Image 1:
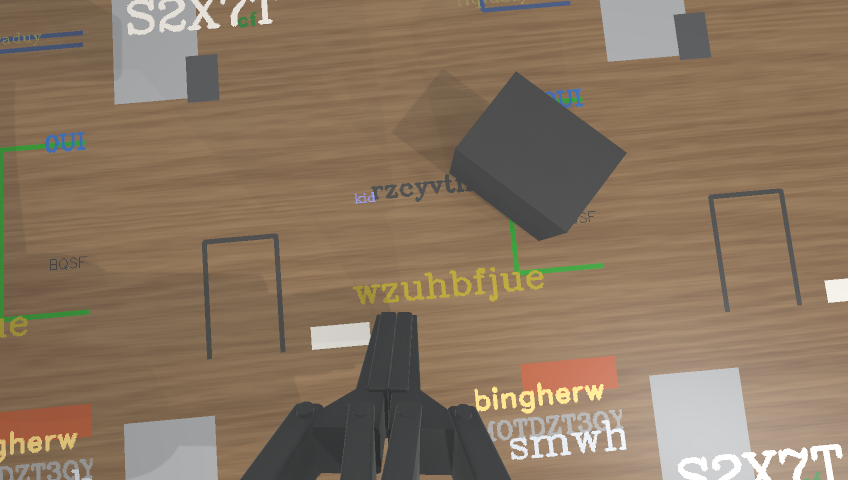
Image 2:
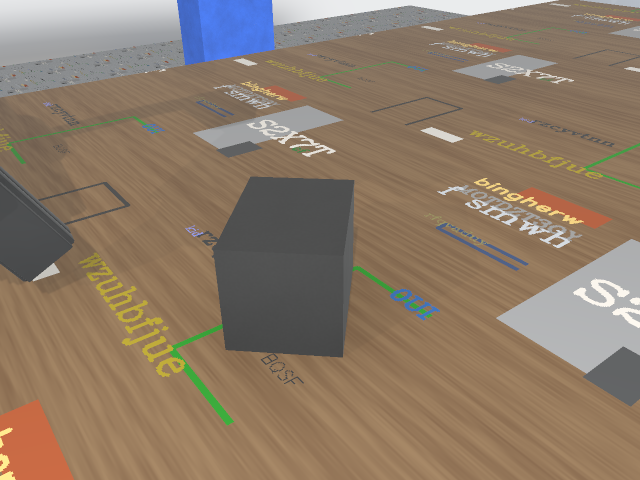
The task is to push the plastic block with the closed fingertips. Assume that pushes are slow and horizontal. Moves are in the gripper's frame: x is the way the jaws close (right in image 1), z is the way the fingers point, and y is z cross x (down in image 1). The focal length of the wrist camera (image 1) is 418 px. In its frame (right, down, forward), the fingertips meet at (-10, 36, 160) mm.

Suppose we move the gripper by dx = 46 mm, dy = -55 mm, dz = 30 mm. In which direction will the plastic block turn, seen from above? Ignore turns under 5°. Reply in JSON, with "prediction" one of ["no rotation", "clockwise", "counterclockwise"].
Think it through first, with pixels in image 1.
The push goes from (397, 334) to (517, 175).
In image 1, it goes mostly up.
The center of mass is at (528, 164).
The push's line passes through the center of mass.
Pushing up, through the center of mass, slides it with almost no turn.
Answer: {"prediction": "no rotation"}

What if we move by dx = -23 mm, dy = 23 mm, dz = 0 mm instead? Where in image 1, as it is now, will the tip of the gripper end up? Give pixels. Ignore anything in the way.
(340, 379)

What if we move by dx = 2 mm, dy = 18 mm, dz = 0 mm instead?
(402, 370)

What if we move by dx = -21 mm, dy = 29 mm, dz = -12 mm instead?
(340, 414)

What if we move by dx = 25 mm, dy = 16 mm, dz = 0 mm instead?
(461, 367)
